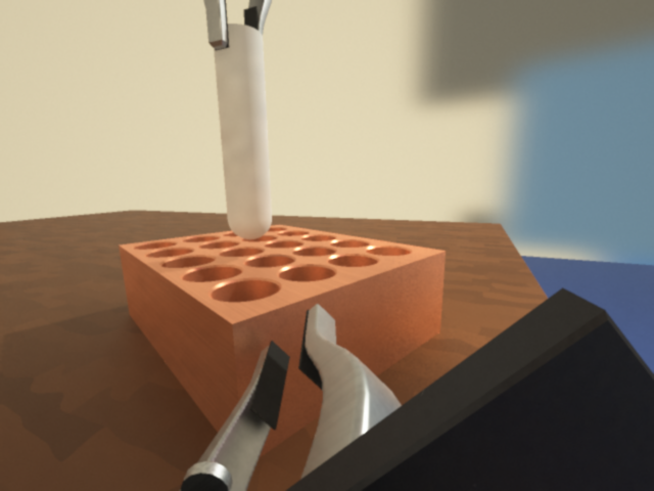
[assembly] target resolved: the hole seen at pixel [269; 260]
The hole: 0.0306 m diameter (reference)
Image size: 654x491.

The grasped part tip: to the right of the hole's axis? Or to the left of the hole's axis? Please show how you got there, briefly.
Tip at (251, 238), hole at (269, 260)
Gap along the axis ≈ 11.3 mm
Pushed straight in, it lands at (252, 255)
Its miss has a component of 17.0 px to the left
Scale that way ≈ 1.58 px/mm
Offset = 17.0 / 1.58 = 10.8 mm
So: Left
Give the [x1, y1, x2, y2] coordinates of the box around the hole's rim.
[244, 254, 294, 267]
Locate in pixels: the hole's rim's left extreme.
(244, 262)
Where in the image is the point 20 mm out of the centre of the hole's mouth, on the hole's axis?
(268, 228)
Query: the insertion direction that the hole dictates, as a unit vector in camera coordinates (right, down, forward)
[0.02, 0.98, 0.20]
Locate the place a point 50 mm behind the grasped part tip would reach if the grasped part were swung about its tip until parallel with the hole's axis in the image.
(246, 160)
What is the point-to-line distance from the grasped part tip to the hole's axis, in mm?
19.5 mm
